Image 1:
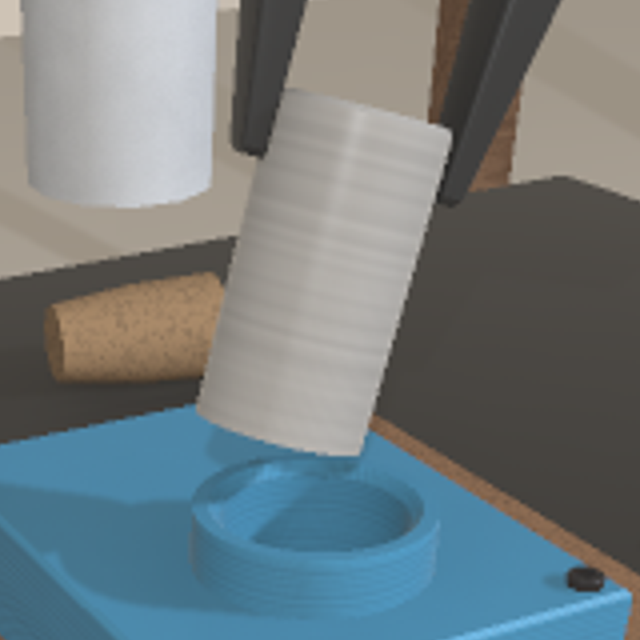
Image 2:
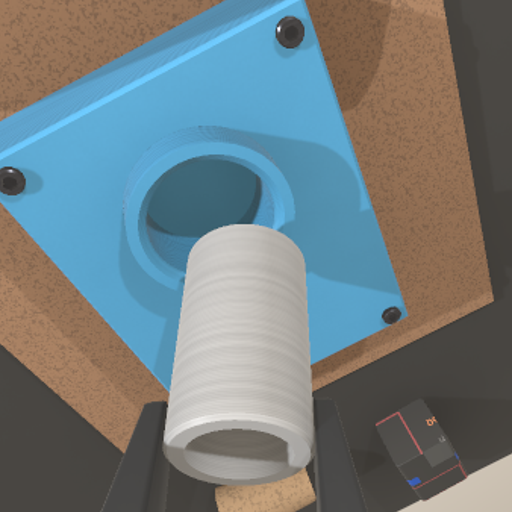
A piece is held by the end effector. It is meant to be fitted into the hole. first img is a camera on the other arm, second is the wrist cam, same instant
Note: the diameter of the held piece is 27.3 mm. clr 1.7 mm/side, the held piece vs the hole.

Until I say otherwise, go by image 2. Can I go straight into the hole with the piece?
No. Swing the piece's tail end 17 degrees right and 7 degrees towards the camera, pivoting on its tip. Move the piece 3.5 mm left and 8.3 mm towards the camera. Then guide it straight in.
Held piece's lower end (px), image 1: (278, 430)
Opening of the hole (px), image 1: (315, 504)
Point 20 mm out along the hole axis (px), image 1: (323, 381)
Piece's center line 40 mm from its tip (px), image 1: (350, 161)
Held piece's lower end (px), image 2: (246, 269)
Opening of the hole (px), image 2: (213, 225)
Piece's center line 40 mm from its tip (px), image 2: (240, 420)
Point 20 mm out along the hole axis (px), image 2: (230, 272)
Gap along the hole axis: 9.5 mm
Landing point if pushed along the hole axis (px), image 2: (238, 248)
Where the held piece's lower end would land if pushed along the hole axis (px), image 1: (275, 487)
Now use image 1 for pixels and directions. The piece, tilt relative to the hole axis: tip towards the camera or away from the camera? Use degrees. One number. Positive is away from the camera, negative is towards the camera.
-14
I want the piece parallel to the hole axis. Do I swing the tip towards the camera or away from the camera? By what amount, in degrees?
Away, 14 degrees
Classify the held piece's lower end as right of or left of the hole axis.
Left
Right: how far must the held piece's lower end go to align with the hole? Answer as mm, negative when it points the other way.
6.7
